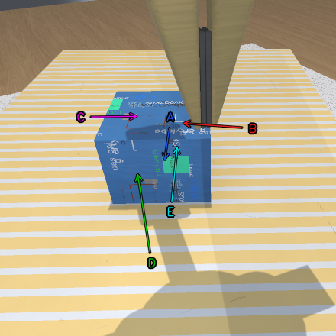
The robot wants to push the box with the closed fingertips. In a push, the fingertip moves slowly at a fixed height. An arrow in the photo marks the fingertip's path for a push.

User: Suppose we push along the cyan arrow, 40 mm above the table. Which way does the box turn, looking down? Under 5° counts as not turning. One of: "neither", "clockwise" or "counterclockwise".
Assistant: counterclockwise
